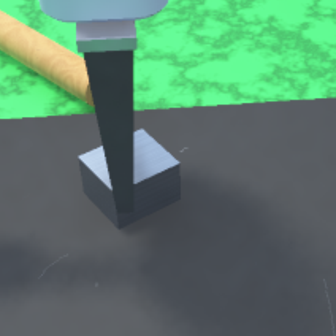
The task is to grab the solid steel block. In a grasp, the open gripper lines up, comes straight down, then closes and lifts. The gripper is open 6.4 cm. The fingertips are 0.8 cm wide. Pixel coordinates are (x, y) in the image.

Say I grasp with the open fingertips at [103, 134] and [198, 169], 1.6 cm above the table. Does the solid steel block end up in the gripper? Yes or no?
No
